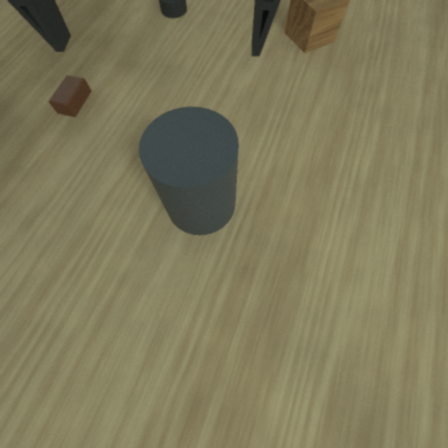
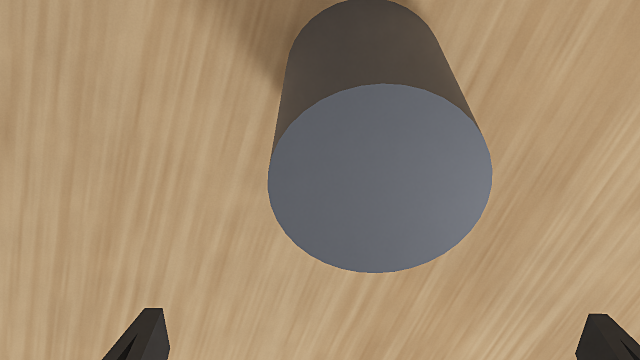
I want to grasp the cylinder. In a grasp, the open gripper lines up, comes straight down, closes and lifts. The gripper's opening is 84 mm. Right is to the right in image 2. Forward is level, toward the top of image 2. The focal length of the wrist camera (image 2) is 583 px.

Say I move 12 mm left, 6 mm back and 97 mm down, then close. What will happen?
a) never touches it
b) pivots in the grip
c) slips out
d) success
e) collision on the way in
e

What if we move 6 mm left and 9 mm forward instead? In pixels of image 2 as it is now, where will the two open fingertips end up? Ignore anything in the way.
(129, 295) and (561, 300)
